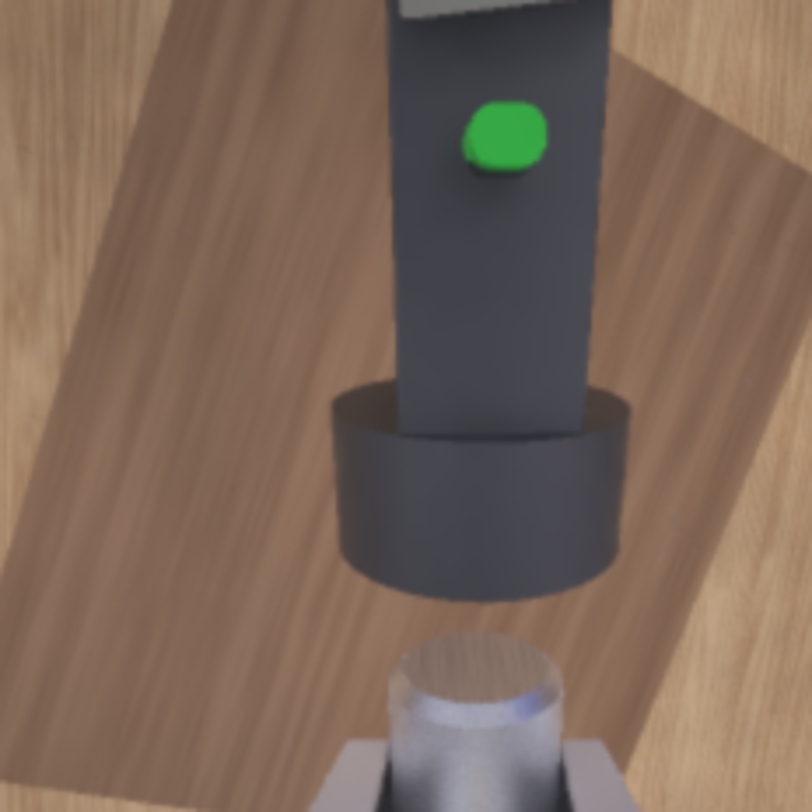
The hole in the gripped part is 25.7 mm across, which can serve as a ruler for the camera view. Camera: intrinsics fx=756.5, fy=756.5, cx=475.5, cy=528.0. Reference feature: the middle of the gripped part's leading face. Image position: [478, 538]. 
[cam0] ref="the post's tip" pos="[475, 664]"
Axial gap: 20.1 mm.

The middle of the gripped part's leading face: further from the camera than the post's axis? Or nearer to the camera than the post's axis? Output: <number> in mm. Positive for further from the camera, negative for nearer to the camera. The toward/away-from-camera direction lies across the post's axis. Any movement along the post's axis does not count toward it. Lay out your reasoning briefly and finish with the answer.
Leading end at [478, 538], post at [475, 664]
Gap along the axis ≈ 20.1 mm
Pushed straight on, it lands at [477, 685]
Its miss has a component of 21.0 px nearer to the camera
Scale that way ≈ 3.86 px/mm
Offset = 21.0 / 3.86 = 5.4 mm
=> -5.4
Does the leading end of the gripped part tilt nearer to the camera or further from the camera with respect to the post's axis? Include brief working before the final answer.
If it were straight, the gripped part would be seen about 70° from end-on
It's seen about 67° from end-on
Its tail end leans 70 - 67 = 3° nearer to the camera, so its leading end points further from the camera
=> further
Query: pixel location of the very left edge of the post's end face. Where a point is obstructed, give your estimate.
[403, 664]
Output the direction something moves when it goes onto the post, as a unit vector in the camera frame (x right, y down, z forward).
[-0.01, 0.94, 0.33]
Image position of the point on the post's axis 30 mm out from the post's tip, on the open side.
[477, 447]
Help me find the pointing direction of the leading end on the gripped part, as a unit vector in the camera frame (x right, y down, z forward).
[-0.01, 0.92, 0.38]
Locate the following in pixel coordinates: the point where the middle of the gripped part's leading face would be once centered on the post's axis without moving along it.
[476, 524]
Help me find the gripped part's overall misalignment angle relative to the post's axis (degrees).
3
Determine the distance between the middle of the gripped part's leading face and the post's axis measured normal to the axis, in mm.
5.4
